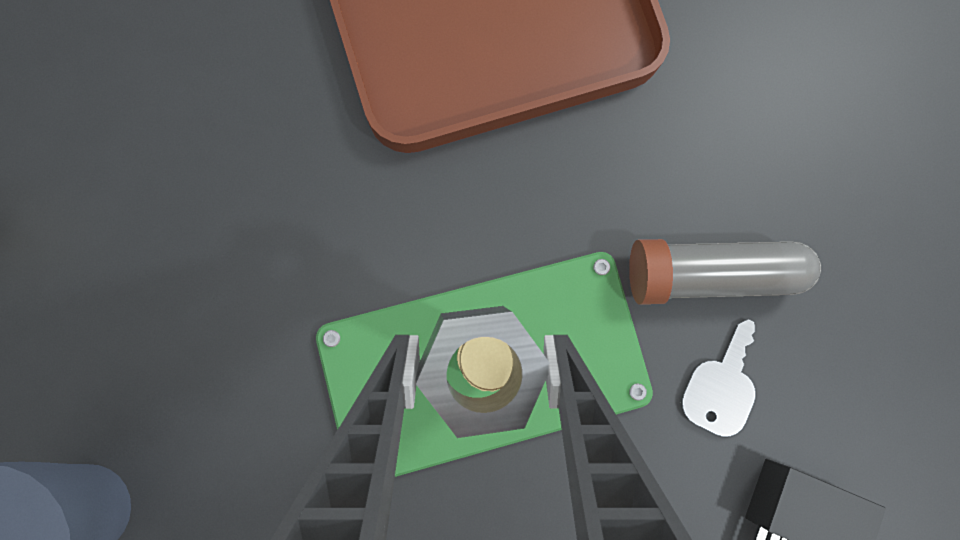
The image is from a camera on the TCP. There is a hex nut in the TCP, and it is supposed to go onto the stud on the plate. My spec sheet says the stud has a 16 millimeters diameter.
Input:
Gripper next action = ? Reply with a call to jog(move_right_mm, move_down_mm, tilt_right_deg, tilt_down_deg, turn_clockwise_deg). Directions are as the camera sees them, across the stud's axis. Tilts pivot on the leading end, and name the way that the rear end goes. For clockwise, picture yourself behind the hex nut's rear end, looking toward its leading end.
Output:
jog(3.3, -0.8, -4, -9, 0)
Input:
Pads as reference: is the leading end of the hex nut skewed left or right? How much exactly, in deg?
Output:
left, 6.4°
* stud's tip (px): [490, 359]
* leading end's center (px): [478, 363]
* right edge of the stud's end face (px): [519, 359]
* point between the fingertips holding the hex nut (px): [481, 346]
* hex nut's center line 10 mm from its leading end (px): [482, 371]
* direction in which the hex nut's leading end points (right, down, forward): [-0.11, -0.04, 0.99]
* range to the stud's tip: 16.1 cm
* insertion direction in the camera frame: [-0.04, 0.12, 0.99]
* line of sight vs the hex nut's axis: 12.4°
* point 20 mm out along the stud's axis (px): [495, 361]
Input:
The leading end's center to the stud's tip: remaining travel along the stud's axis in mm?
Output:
Can't tell exactly when looking along the axis: about 1 to 18 mm. A look from the side would help.
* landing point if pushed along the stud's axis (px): [476, 362]
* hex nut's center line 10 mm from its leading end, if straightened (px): [479, 364]
